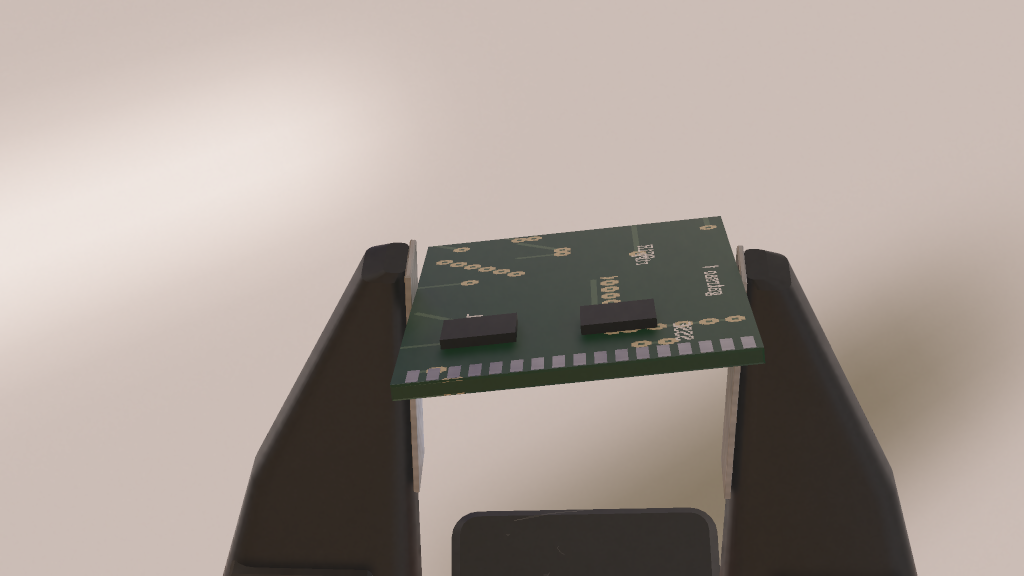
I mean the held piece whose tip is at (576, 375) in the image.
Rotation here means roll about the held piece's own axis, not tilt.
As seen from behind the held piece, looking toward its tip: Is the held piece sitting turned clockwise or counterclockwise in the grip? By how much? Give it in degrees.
7° clockwise

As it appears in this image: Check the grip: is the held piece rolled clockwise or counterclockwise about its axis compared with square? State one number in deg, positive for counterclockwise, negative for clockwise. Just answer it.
7

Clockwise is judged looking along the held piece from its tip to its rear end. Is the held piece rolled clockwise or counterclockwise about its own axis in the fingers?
counterclockwise

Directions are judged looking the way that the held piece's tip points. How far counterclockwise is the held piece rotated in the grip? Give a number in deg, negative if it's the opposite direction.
-7
